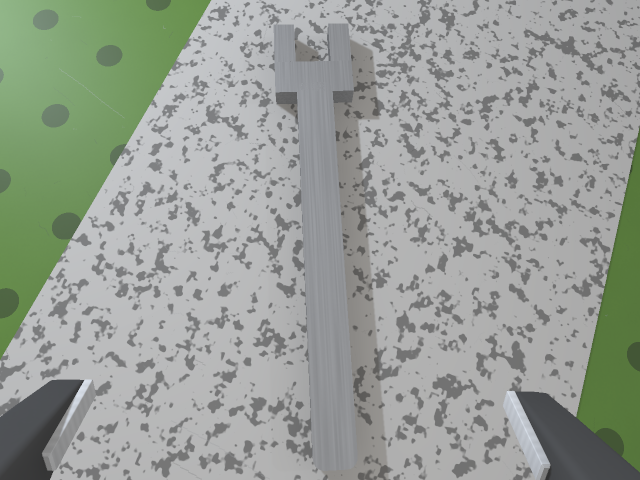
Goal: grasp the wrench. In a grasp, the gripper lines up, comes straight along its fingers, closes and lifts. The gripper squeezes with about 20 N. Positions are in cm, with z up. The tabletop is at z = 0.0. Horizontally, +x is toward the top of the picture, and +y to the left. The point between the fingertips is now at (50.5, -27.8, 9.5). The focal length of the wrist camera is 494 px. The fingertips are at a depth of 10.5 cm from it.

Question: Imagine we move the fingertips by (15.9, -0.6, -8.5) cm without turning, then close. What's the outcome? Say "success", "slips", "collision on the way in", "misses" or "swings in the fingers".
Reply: slips

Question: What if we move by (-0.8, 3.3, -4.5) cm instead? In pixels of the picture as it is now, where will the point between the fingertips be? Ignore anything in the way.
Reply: (189, 423)

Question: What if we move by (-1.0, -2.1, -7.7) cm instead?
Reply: (359, 422)

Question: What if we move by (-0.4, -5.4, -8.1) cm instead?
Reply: (447, 404)

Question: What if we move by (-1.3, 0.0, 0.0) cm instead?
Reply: (301, 459)
